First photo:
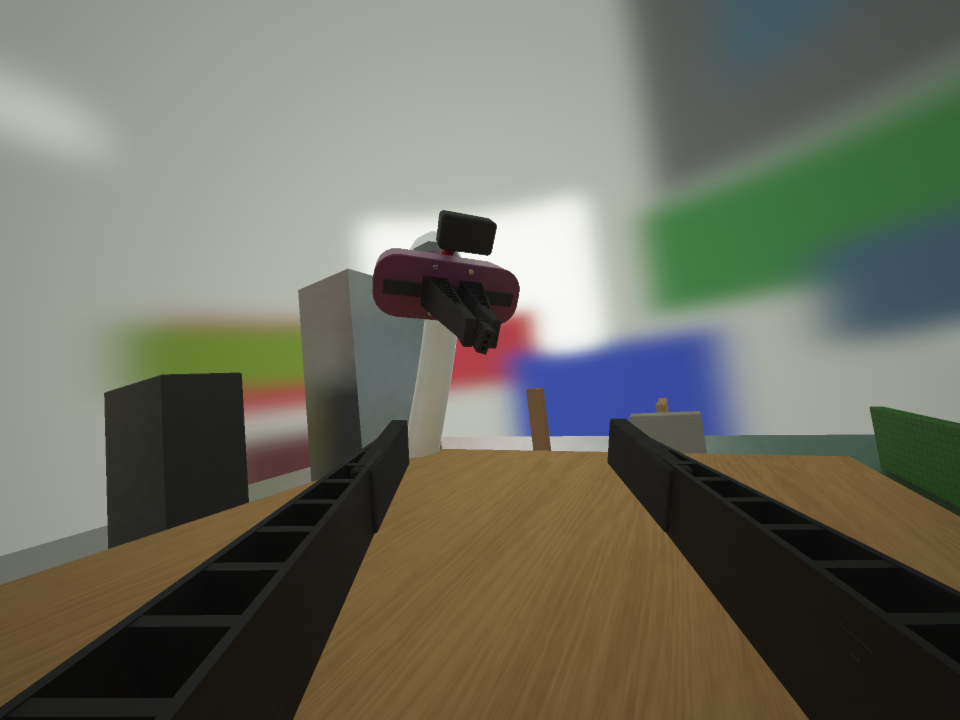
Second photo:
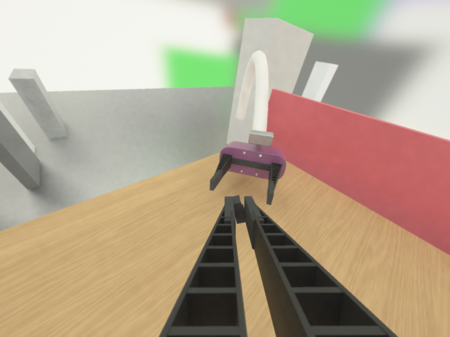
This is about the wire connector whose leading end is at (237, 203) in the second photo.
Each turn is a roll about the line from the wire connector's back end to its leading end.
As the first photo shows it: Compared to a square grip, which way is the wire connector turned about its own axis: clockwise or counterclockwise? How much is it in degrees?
clockwise, 13°
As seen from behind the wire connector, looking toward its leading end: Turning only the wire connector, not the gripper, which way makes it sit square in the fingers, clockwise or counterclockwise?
clockwise
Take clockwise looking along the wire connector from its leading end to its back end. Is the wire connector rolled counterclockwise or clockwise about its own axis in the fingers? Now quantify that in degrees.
clockwise, 13°
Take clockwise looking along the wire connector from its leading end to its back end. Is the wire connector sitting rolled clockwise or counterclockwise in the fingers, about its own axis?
clockwise
